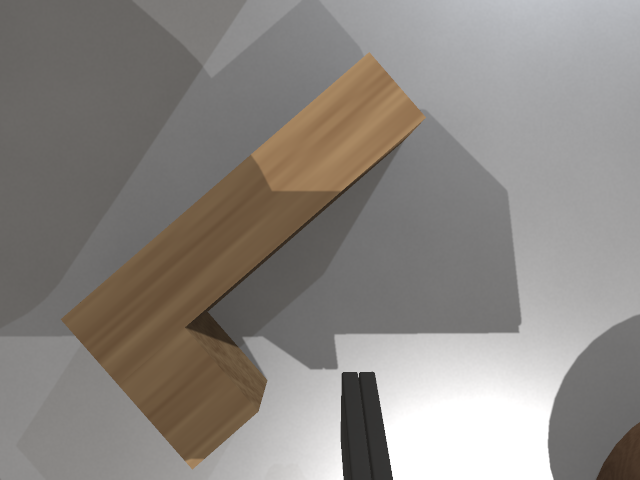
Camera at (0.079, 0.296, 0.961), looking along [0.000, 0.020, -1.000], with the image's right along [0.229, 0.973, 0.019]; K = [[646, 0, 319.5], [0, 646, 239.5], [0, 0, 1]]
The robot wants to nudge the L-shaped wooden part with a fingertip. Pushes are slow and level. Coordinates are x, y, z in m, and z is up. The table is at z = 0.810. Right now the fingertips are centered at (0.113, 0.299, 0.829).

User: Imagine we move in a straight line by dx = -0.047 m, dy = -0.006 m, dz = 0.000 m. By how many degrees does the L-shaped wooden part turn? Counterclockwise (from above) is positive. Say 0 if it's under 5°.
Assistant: 21

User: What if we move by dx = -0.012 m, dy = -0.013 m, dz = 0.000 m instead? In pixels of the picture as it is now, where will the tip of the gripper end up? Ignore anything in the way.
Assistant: (282, 359)
